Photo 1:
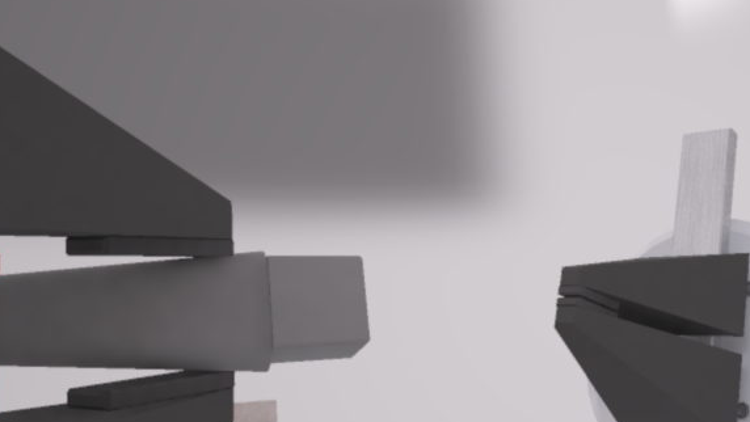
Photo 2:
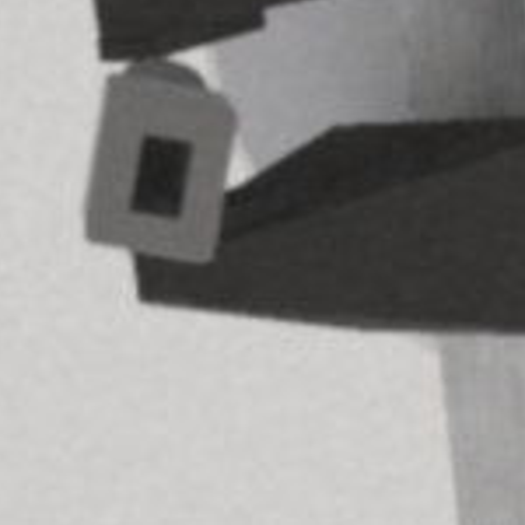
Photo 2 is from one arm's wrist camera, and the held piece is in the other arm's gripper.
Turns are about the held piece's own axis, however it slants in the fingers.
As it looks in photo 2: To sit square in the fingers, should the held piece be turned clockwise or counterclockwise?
counterclockwise

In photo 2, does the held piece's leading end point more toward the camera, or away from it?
toward

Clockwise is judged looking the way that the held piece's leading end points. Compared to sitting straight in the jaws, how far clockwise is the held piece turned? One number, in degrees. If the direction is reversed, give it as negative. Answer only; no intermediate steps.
-18
